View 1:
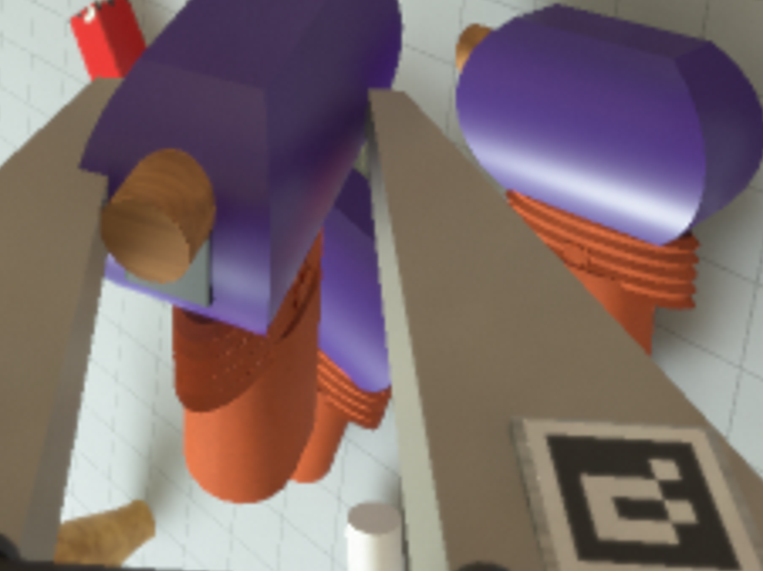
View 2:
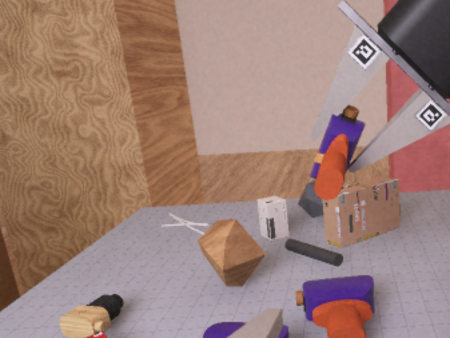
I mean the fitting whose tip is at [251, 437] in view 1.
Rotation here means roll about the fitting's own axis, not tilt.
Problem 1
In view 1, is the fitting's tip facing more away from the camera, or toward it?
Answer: away
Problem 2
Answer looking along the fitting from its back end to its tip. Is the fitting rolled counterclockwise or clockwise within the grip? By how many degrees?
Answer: 21° clockwise
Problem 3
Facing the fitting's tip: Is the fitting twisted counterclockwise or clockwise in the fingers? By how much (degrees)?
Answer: 21° counterclockwise
